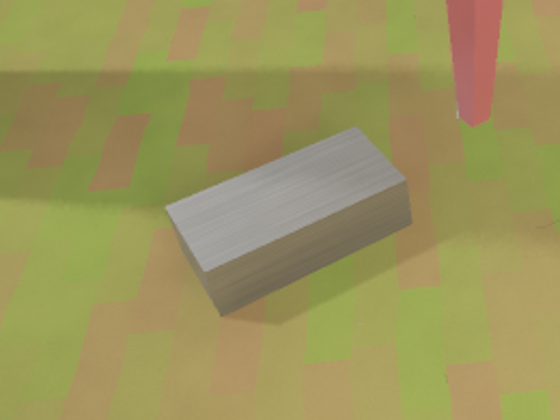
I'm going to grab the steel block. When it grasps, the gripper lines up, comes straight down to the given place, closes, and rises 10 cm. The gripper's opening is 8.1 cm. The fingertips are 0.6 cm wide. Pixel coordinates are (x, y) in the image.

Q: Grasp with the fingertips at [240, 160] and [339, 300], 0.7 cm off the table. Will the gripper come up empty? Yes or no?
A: No
